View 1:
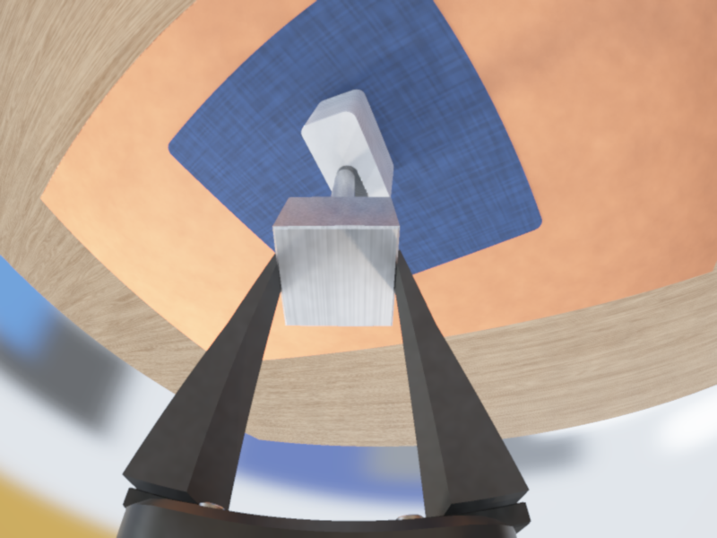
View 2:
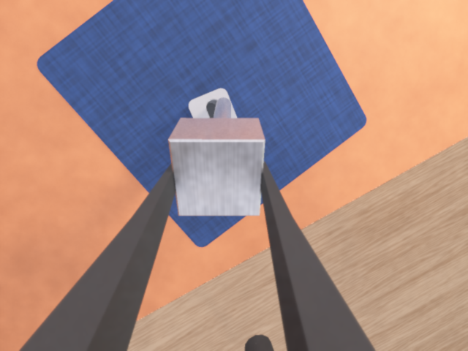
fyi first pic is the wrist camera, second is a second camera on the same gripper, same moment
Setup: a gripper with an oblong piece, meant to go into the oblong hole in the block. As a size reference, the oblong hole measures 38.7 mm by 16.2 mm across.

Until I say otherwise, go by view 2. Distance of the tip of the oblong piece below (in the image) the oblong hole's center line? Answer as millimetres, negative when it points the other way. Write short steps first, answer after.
Tip at [223, 115], oblong hole at [217, 117]
Gap along the axis ≈ 7.5 mm
Pushed straight in, it lands at [223, 115]
Its miss has a component of 1.7 px up in the image
Scale that way ≈ 0.94 px/mm
Offset = 1.7 / 0.94 = 1.8 mm
Answer: -1.8
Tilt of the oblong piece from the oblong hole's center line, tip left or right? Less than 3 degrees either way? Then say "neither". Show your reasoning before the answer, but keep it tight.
Tip at [223, 115]
50 mm back along its center line: [222, 132]
If it were straight, that would be at [230, 114]
The difference has a component of 7.5 px left
At about 1.13 px/mm, that's 7.5 / 1.13 = 6.6 mm
Its tail end leans asin(6.6 / 50) = 8° that way, so its tip points right
Answer: Right
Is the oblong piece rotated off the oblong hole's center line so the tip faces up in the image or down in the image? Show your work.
Tip at [223, 115]
50 mm back along its center line: [222, 132]
If it were straight, that would be at [230, 114]
The difference has a component of 17.6 px down in the image
At about 1.16 px/mm, that's 17.6 / 1.16 = 15.2 mm
Its tail end leans asin(15.2 / 50) = 18° that way, so its tip points up in the image
Answer: Up
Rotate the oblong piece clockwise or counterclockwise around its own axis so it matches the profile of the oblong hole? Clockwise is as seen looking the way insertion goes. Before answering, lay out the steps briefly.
Across its tip, its midline runs from [216, 115] to [231, 115]
Matched to the oblong hole, that would run from [217, 118] to [230, 113]
So it's rolled about 21° clockwise
Answer: Counterclockwise
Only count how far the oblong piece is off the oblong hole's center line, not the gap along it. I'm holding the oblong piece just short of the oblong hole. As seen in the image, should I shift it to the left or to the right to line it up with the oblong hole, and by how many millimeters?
To the left, 5.6 mm
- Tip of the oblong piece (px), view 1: [344, 192]
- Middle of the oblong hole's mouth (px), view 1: [353, 185]
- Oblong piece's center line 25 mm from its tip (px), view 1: [344, 202]
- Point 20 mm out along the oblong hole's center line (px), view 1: [349, 199]
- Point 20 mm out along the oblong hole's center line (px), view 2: [219, 117]
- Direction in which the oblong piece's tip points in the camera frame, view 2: [-0.01, -0.50, 0.87]
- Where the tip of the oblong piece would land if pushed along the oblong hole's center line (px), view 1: [346, 187]
